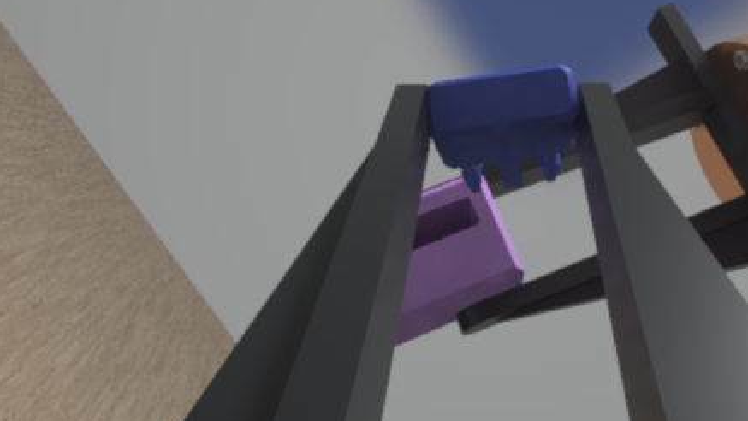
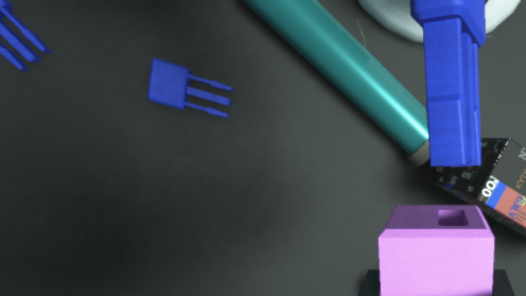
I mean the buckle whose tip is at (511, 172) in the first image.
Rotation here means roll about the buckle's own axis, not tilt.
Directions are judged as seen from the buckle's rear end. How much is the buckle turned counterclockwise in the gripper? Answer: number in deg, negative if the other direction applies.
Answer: 7
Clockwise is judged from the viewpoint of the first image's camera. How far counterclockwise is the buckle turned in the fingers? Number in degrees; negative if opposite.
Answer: 7
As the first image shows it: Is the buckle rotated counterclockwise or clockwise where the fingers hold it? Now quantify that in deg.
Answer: Counterclockwise, 7°
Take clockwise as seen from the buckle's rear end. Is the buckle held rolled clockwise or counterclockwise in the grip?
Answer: Counterclockwise
